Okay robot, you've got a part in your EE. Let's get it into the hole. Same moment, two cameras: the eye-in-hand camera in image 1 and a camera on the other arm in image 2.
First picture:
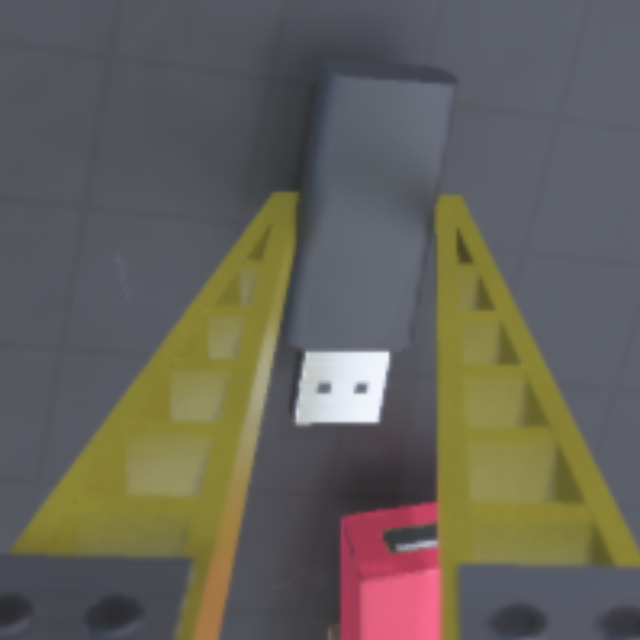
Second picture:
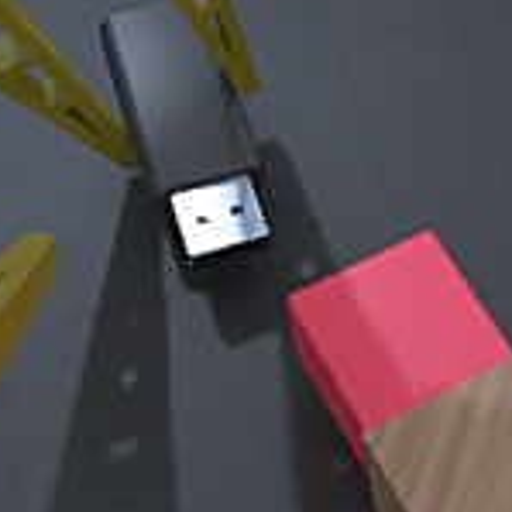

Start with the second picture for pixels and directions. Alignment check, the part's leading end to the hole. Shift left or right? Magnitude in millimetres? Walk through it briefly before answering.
Tip at [231, 252], hole at [363, 292]
Gap along the axis ≈ 19.1 mm
Pushed straight in, it lands at [285, 347]
Its miss has a component of 95.8 px left
Scale that way ≈ 7.07 px/mm
Offset = 95.8 / 7.07 = 13.6 mm
Final answer: 13.6 mm right
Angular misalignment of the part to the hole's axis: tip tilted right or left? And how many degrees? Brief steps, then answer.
Tip at [231, 252]
50 mm back along its center line: [152, 24]
If it were straight, that would be at [110, 40]
The difference has a component of 45.2 px right
At about 6.06 px/mm, that's 45.2 / 6.06 = 7.5 mm
Its tail end leans asin(7.5 / 50) = 9° that way, so its tip points left
Final answer: 9 degrees left
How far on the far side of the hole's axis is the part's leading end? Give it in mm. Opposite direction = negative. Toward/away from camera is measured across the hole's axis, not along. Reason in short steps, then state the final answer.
The second picture: tip at [231, 252], hole at [363, 292]
The first picture: tip at [332, 415], hole at [428, 535]
Let g be the gap along the axis, d the offset away from the second picture's camera, and s the offset to the right in the second picture
s ≈ -13.5 mm
In the second picture it looks 15.5 mm out along the axis: 0.85 g - 0.53 d - 0.02 s = 15.5
In the first picture it looks 15.5 mm out along the axis: 0.8 g + 0.59 d + 0.06 s = 15.5
Solving: g = 19.0 mm, d = 1.8 mm
Final answer: 1.8
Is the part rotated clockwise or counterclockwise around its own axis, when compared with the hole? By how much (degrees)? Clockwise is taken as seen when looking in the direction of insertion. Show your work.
Across its tip, its midline runs from [191, 264] to [269, 241]
Matched to the hole, that would run from [192, 265] to [269, 240]
So it's rolled about 2° counterclockwise
Final answer: 2 degrees counterclockwise
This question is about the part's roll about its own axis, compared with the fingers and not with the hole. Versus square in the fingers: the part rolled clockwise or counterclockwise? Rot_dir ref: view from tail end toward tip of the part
counterclockwise
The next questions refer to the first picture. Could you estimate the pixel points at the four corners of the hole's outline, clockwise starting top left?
[382, 531], [464, 519], [474, 539], [390, 552]
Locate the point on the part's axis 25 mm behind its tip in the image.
[360, 252]
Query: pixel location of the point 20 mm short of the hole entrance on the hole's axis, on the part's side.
[431, 414]
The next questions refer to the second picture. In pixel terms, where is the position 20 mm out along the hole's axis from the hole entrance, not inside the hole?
[303, 196]
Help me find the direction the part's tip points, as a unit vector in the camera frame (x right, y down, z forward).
[0.36, 0.72, -0.59]
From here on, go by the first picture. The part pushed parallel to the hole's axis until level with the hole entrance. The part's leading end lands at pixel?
[333, 531]
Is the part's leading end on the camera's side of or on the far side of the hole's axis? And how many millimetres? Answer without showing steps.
0.9 mm to the far side
